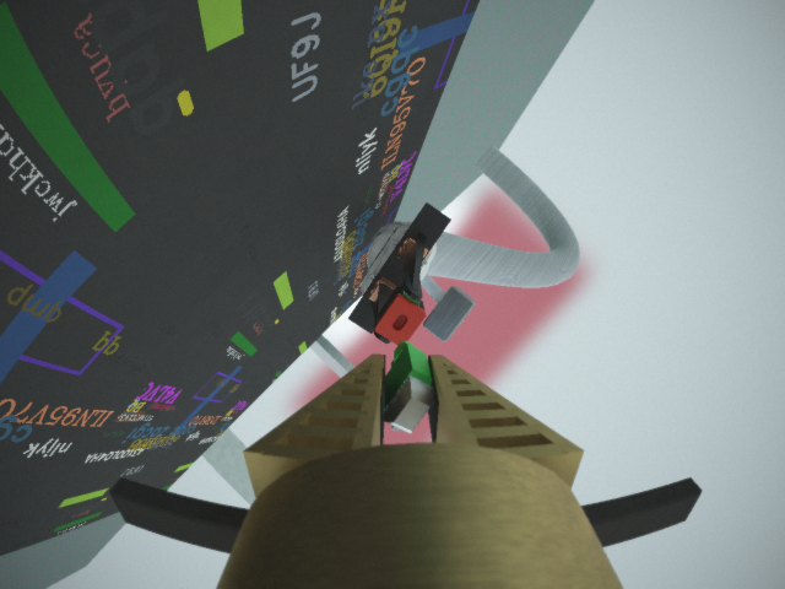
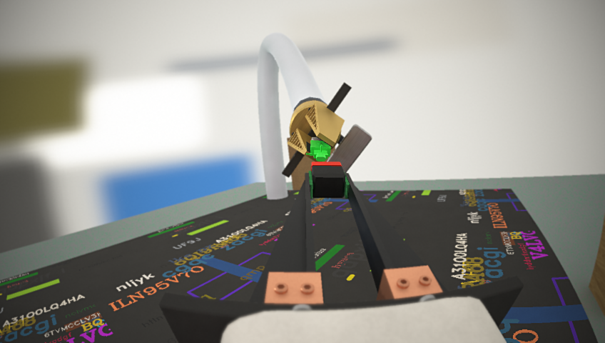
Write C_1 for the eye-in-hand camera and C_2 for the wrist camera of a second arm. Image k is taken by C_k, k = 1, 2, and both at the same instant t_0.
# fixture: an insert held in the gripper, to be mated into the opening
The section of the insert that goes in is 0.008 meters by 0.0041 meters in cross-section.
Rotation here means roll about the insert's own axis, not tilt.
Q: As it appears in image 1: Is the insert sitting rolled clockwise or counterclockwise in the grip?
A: Clockwise

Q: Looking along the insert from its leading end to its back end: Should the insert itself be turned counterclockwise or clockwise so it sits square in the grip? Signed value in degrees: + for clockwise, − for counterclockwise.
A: +30

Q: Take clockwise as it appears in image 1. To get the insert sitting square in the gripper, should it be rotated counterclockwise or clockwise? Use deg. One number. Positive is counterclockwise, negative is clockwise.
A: +30

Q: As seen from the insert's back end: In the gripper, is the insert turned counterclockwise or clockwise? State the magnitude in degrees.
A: Clockwise, 30°
